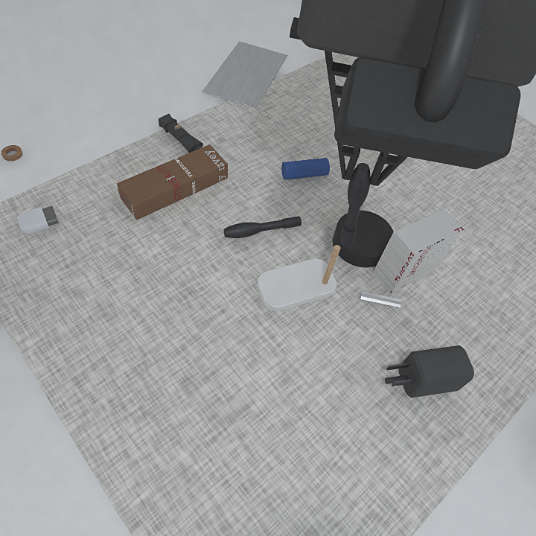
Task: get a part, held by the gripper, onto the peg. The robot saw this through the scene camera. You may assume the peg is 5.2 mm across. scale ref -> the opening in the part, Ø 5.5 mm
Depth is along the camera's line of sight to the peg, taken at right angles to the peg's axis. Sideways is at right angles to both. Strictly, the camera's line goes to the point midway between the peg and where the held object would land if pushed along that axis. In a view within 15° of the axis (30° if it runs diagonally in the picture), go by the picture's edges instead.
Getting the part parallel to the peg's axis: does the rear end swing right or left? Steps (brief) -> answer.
Leading end at [347, 242]
50 mm back along its center line: [357, 194]
If it were straight, that would be at [364, 197]
The difference has a component of 7.6 px left
At about 1.49 px/mm, that's 7.6 / 1.49 = 5.1 mm
Its rear end leans asin(5.1 / 50) = 6° that way, so its leading end points right
Answer: right
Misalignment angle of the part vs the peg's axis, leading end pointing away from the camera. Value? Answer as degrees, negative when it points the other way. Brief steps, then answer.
Leading end at [347, 242]
50 mm back along its center line: [357, 194]
If it were straight, that would be at [364, 197]
The difference has a component of 1.2 px away from the camera
At about 1.06 px/mm, that's 1.2 / 1.06 = 1.1 mm
Its rear end leans asin(1.1 / 50) = 1° that way, so its leading end points toward the camera
Answer: -1
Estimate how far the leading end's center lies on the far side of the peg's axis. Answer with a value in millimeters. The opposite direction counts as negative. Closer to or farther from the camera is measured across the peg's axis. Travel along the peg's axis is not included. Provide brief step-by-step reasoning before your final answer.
Leading end at [347, 242], peg at [337, 247]
Gap along the axis ≈ 12.5 mm
Pushed straight on, it lands at [343, 251]
Its miss has a component of 1.6 px toward the camera
Scale that way ≈ 1.0 px/mm
Offset = 1.6 / 1.0 = 1.6 mm
Answer: -1.6
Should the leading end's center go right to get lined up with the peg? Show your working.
Leading end at [347, 242], peg at [337, 247]
Gap along the axis ≈ 12.5 mm
Pushed straight on, it lands at [343, 251]
Its miss has a component of 7.0 px right
Scale that way ≈ 1.28 px/mm
Offset = 7.0 / 1.28 = 5.5 mm
Answer: no
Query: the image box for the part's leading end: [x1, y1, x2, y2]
[340, 237, 353, 246]
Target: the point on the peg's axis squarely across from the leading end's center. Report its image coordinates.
[340, 238]
